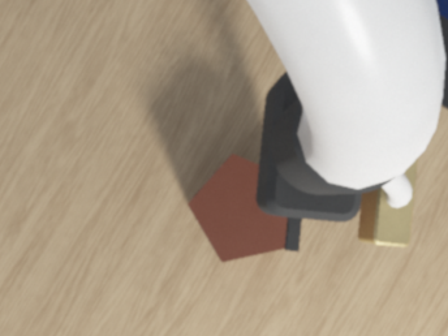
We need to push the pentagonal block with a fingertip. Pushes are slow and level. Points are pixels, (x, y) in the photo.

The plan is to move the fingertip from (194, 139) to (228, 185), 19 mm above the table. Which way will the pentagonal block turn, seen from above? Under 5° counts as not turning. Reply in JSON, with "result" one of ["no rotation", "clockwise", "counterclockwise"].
{"result": "no rotation"}
